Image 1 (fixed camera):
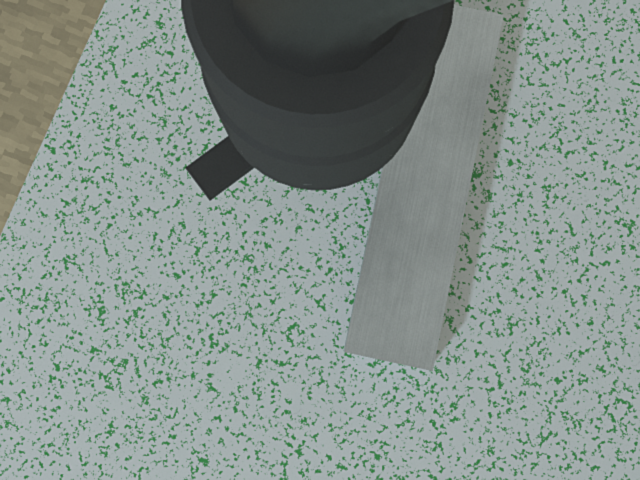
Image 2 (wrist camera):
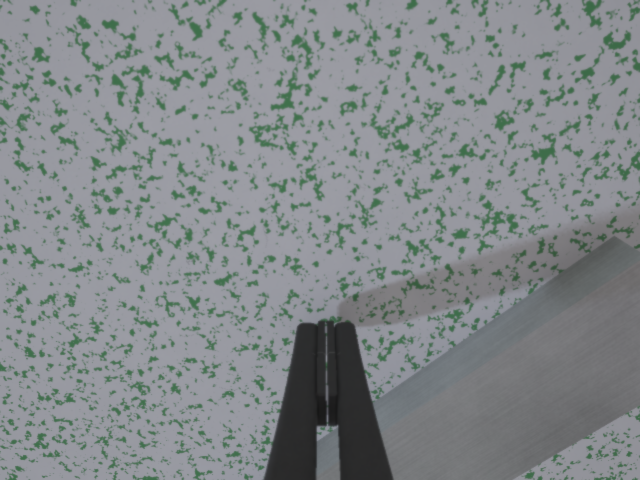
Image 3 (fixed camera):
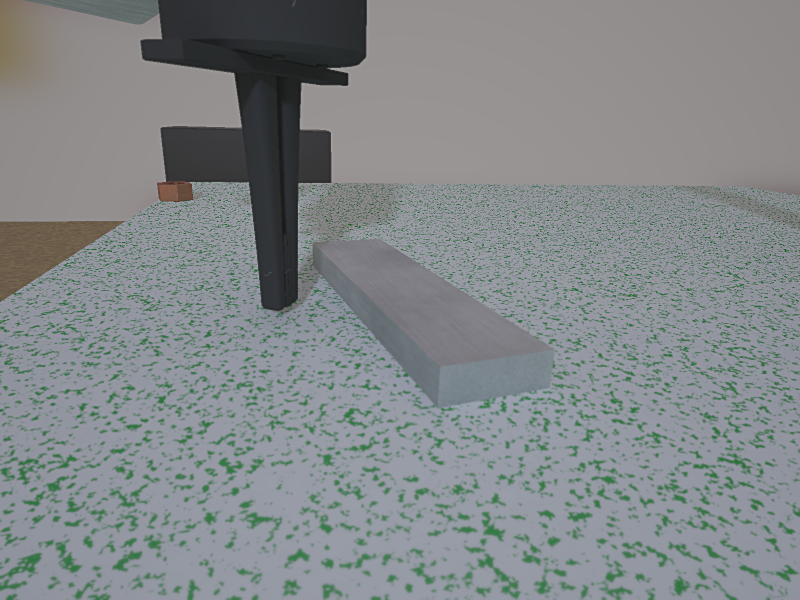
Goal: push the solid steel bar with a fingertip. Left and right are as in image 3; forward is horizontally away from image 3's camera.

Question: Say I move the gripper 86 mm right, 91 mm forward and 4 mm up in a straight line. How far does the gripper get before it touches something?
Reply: About 28 mm
